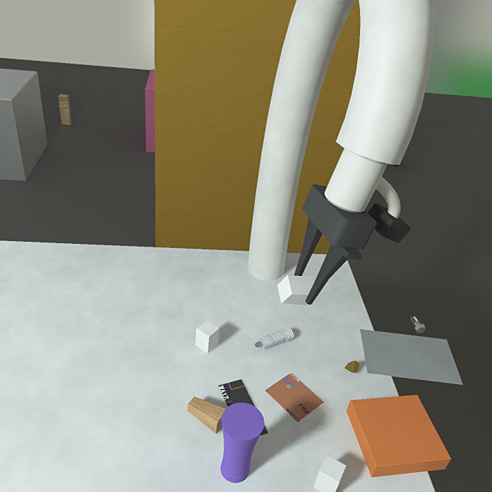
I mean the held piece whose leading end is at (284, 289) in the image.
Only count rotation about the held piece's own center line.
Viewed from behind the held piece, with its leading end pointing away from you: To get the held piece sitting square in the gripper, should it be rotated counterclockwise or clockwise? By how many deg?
25° clockwise
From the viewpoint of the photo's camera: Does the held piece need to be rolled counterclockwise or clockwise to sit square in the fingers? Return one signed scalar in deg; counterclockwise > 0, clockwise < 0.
+25
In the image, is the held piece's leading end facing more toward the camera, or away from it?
Toward
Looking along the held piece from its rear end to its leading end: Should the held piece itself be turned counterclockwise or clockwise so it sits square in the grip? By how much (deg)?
25° clockwise
